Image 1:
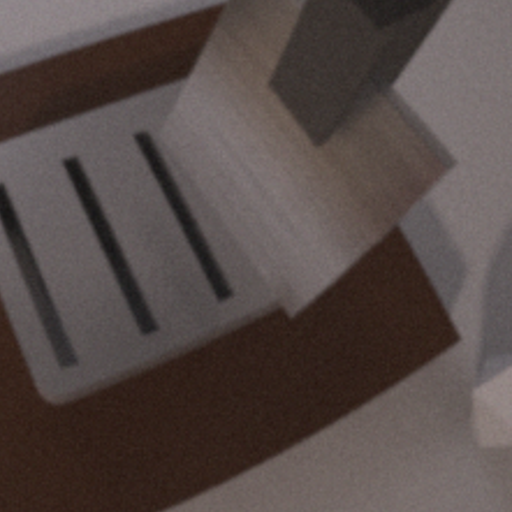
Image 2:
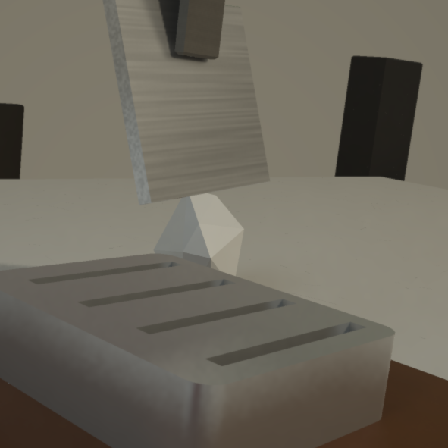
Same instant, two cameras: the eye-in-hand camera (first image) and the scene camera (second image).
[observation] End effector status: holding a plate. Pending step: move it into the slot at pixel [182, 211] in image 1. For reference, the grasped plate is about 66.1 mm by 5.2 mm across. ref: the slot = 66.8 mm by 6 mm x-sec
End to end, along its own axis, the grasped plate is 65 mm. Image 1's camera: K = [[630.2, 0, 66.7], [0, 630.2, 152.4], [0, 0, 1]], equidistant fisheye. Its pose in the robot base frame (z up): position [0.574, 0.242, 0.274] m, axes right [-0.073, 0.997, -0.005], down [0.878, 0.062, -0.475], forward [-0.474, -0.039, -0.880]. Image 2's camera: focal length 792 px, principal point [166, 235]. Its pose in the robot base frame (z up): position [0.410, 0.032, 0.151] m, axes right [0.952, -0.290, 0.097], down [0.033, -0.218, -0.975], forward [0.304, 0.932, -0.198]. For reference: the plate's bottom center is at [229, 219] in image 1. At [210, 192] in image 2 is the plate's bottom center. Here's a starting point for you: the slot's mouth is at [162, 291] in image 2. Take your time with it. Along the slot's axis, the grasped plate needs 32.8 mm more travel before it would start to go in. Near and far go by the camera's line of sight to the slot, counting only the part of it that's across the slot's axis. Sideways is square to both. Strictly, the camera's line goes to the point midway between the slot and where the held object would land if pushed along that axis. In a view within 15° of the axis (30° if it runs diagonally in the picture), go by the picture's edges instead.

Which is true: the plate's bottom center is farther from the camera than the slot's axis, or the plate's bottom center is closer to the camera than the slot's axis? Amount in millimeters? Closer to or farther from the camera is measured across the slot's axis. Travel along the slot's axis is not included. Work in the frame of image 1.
11.0 mm closer
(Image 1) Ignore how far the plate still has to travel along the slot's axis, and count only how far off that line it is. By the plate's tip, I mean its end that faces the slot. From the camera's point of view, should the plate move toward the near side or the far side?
Toward the far side.
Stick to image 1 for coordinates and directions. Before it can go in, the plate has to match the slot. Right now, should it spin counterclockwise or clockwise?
clockwise
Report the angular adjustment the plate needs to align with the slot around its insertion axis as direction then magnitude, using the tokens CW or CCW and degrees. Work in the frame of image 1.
CW 6
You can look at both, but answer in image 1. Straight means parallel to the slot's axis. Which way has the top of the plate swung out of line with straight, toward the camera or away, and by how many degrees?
Away from the camera, 17°
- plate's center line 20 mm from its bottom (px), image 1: [261, 176]
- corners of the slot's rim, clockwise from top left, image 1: [132, 134], [147, 129], [235, 295], [219, 302]
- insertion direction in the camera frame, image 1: [0.00, 0.48, 0.88]
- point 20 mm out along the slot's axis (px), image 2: [168, 233]
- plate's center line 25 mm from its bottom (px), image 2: [197, 119]
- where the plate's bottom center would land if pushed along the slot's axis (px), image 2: [200, 285]
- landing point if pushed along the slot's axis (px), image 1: [206, 257]
